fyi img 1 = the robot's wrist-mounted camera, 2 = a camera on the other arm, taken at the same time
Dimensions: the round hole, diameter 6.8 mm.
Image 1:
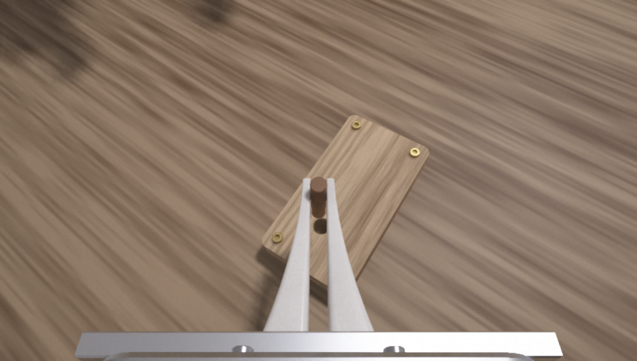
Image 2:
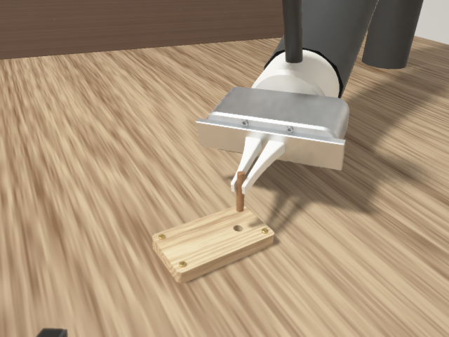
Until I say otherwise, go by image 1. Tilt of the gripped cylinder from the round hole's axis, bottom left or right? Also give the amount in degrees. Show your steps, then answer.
Bottom at x=318, y=211
20 mm back along its center line: x=318, y=192
If it were straight, that would be at x=314, y=187
The difference has a component of 3.5 px right
At about 3.05 px/mm, that's 3.5 / 3.05 = 1.1 mm
Its top leans asin(1.1 / 20) = 3° that way, so its bottom points left
Answer: left, 3°
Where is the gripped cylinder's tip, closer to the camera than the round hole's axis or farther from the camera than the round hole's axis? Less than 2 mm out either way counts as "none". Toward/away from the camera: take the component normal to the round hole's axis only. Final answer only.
none
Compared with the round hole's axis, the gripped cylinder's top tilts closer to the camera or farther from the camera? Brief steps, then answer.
If it were straight, the gripped cylinder would be seen about 23° from end-on
It's seen about 18° from end-on
Its top leans 23 - 18 = 5° closer to the camera, so its bottom points farther from the camera
Answer: closer
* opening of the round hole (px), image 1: x=321, y=226
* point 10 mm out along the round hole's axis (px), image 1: x=319, y=216
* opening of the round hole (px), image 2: x=238, y=228
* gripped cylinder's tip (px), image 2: x=239, y=210
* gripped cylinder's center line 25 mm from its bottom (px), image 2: x=241, y=176
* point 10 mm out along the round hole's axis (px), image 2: x=239, y=216
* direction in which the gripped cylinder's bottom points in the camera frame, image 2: [-0.01, 0.91, 0.40]
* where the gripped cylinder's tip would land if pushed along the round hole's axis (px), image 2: x=238, y=227
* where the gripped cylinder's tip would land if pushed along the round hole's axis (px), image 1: x=321, y=226
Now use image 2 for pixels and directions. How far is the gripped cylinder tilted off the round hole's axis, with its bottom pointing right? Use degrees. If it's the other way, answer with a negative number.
2
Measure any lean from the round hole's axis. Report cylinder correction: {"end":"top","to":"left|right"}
{"end":"top","to":"right"}
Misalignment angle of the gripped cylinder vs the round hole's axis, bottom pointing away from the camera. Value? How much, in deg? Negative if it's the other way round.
-6
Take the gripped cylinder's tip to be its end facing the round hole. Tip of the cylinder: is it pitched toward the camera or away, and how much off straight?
Toward, 6°
